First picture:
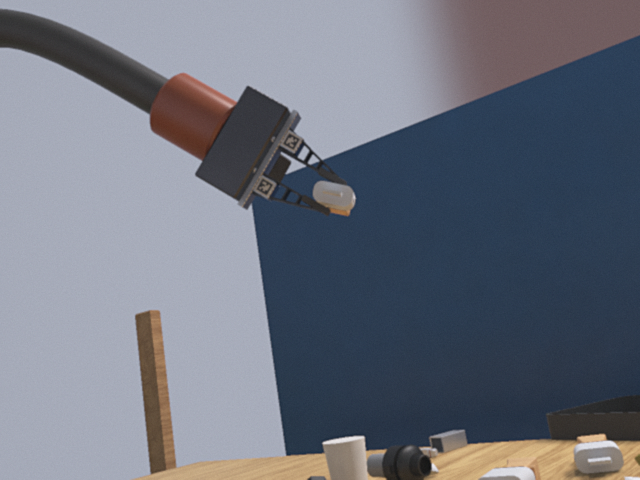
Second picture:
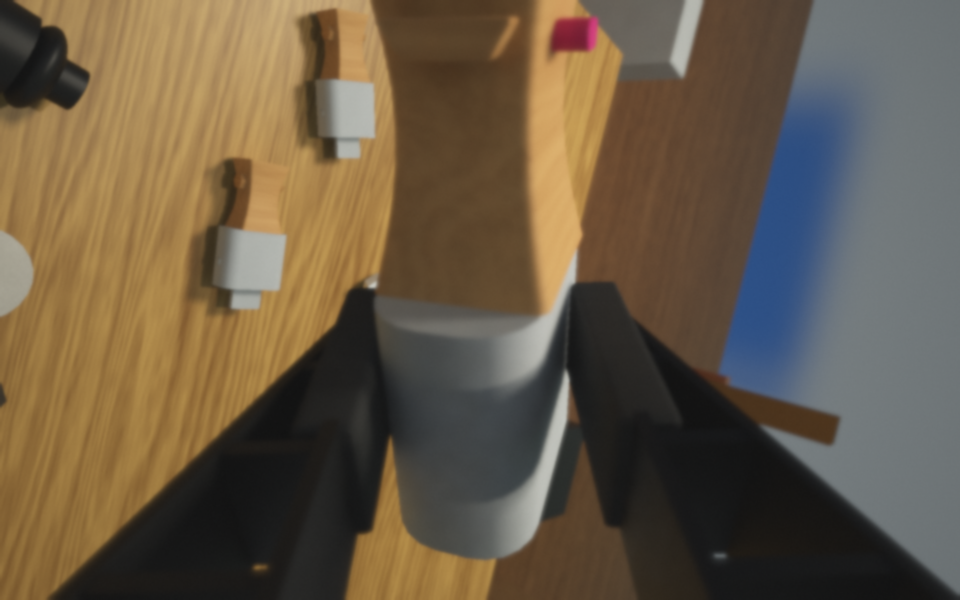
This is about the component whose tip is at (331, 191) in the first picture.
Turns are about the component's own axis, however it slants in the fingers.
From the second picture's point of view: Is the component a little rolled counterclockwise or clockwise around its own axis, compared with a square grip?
Clockwise
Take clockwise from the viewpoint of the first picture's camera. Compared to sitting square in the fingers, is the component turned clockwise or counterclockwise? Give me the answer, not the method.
Counterclockwise
